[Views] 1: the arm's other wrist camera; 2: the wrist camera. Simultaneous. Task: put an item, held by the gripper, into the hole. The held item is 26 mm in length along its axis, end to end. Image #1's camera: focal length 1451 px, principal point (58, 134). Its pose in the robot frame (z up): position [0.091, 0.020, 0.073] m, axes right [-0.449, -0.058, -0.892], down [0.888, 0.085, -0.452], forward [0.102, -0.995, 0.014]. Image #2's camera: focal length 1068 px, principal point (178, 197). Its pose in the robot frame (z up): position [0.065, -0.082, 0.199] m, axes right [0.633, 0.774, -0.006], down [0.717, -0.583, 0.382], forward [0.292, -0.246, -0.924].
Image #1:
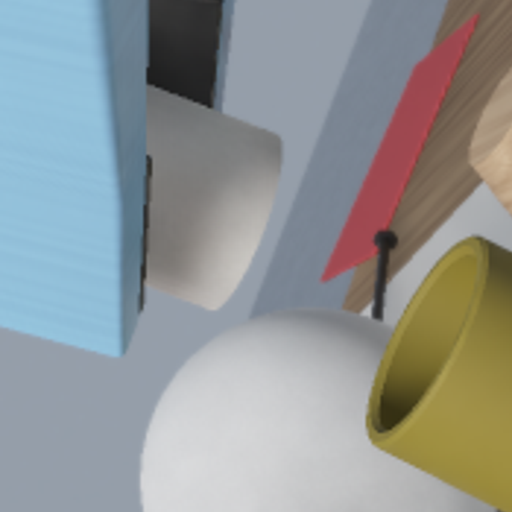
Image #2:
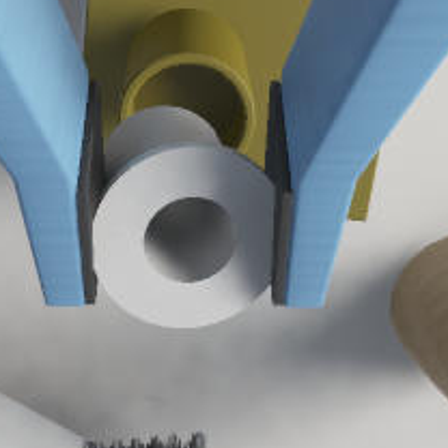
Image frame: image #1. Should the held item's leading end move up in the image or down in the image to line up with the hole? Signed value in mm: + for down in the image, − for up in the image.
2.2
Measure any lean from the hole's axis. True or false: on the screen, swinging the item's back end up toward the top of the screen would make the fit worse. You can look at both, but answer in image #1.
False
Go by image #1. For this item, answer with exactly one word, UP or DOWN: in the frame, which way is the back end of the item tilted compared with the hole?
DOWN
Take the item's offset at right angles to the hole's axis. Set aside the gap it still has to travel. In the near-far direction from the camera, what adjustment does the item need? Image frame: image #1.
Move it nearer the camera.
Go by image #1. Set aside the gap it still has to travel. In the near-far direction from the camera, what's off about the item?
It's too far from the camera.
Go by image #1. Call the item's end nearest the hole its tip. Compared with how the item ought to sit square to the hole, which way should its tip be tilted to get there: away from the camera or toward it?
Toward it
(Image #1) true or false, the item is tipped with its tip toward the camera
false
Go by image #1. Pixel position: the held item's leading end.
(242, 221)
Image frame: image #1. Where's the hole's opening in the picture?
(422, 338)
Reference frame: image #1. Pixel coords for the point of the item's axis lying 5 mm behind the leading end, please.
(194, 203)
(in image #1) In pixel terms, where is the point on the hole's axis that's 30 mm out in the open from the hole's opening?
(136, 193)
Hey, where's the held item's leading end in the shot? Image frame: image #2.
(162, 165)
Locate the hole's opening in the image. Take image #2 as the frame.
(186, 120)
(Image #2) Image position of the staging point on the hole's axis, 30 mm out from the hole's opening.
(186, 190)
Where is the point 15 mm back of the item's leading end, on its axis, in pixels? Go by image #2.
(177, 205)
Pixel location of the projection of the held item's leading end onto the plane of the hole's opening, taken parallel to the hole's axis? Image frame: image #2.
(164, 122)
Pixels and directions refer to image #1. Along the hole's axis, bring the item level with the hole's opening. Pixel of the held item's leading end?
(425, 314)
